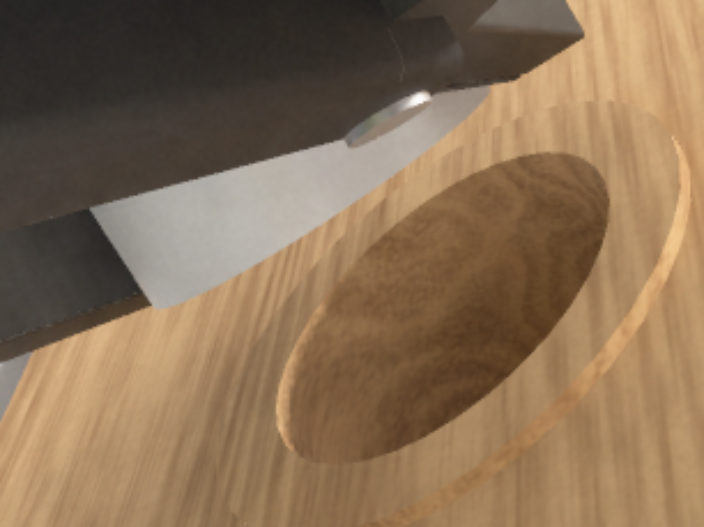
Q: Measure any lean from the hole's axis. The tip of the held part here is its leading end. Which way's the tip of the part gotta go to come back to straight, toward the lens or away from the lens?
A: Away
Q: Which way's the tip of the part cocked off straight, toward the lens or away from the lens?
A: Toward
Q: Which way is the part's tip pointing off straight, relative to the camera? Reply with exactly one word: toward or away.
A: toward
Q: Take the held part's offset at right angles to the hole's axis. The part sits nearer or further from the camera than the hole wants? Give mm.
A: Further, 3.0 mm.
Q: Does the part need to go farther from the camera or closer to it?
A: Closer to the camera, by 3.0 mm.
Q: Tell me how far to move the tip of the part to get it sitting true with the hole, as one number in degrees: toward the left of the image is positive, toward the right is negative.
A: -8.2°
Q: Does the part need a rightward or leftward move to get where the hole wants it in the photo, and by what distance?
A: Rightward, 1.3 mm
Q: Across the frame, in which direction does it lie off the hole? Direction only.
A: left
